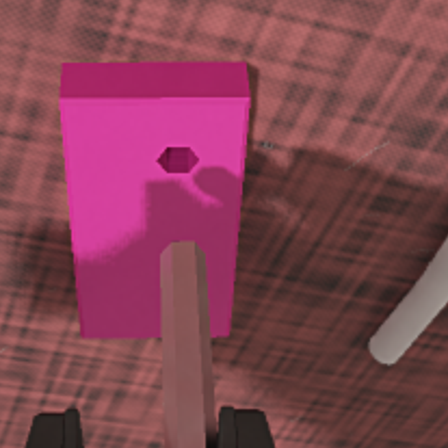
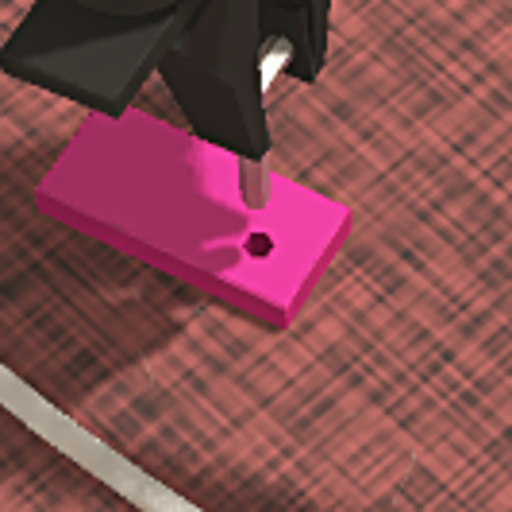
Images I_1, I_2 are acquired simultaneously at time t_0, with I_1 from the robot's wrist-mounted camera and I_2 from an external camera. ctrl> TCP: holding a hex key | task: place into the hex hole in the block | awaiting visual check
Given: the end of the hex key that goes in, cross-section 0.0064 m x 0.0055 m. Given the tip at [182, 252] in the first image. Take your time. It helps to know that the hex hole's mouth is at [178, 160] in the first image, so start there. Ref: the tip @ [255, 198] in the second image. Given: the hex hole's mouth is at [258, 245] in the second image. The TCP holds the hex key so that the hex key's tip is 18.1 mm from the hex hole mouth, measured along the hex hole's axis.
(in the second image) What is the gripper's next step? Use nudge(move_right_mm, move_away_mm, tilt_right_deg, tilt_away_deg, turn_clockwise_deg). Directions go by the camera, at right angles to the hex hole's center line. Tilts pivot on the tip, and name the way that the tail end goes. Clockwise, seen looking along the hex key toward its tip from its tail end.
nudge(0.0, 0.1, 0, 0, 0)
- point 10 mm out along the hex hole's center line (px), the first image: [180, 209]
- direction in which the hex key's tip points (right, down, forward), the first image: [-0.03, -0.68, 0.74]
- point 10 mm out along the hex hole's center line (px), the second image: [257, 219]
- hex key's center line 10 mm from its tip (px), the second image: [254, 171]
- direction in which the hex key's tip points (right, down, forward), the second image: [0.03, 0.49, 0.87]
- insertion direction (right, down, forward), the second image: [0.03, 0.49, 0.87]
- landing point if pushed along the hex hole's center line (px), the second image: [258, 245]
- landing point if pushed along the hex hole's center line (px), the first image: [178, 159]
